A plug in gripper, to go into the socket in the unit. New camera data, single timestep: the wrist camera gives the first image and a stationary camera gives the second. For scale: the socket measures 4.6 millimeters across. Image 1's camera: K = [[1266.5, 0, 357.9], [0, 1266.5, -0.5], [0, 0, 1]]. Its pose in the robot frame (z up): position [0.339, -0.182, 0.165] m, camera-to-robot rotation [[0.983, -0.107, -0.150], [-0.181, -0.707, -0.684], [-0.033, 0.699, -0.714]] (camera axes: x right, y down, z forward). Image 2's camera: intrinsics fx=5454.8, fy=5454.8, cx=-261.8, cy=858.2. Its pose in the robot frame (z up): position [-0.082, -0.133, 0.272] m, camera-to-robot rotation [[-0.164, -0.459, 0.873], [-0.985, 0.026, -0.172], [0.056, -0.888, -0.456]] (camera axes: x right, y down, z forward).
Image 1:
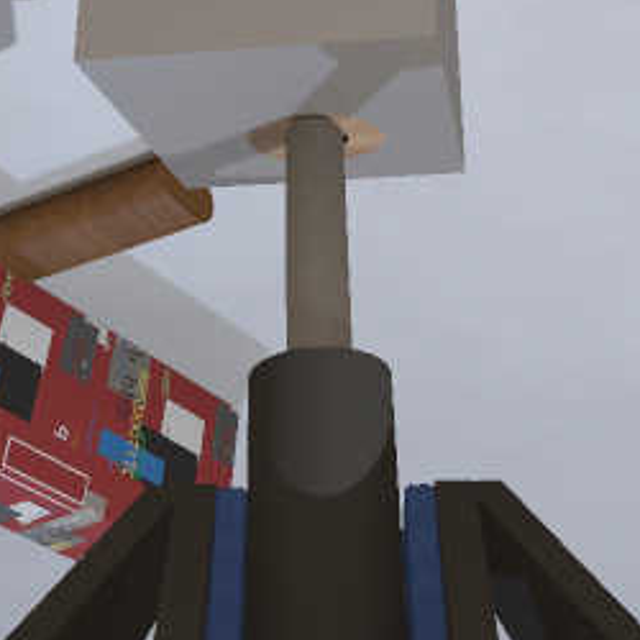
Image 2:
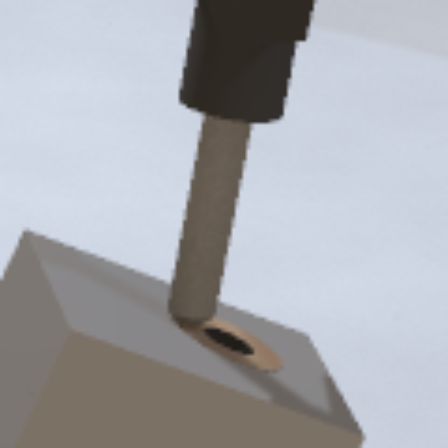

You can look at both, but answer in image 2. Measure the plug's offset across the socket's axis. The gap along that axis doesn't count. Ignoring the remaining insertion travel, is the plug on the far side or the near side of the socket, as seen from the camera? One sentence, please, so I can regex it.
It is on the near side.

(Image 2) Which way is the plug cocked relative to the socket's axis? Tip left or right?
Right

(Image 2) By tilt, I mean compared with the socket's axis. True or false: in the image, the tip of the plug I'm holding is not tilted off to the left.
True
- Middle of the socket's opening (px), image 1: [316, 139]
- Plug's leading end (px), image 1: [314, 128]
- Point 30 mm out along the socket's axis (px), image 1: [317, 602]
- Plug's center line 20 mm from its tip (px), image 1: [320, 410]
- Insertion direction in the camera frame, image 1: [-0.02, -0.90, 0.43]
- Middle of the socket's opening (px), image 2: [228, 340]
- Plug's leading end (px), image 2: [189, 318]
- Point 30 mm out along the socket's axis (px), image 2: [389, 14]
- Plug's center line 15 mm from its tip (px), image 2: [223, 142]
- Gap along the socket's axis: 1 mm
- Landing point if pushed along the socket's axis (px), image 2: [187, 324]
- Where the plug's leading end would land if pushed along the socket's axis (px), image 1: [314, 121]
